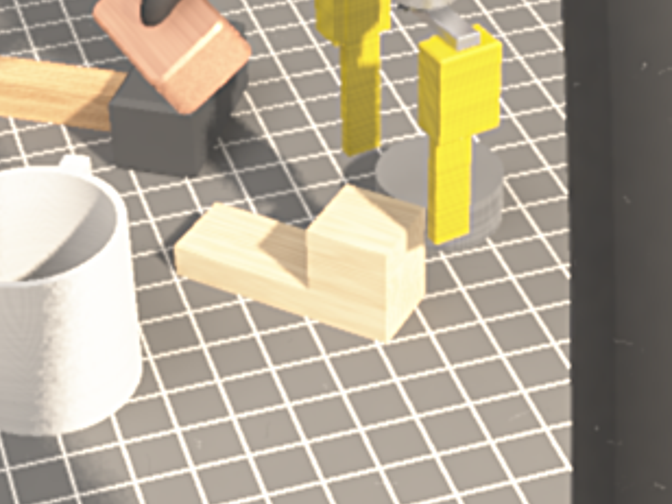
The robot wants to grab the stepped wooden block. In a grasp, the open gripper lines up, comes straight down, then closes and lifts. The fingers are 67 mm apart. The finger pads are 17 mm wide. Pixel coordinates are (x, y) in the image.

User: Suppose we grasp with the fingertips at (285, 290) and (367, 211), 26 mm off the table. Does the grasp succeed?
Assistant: Yes.
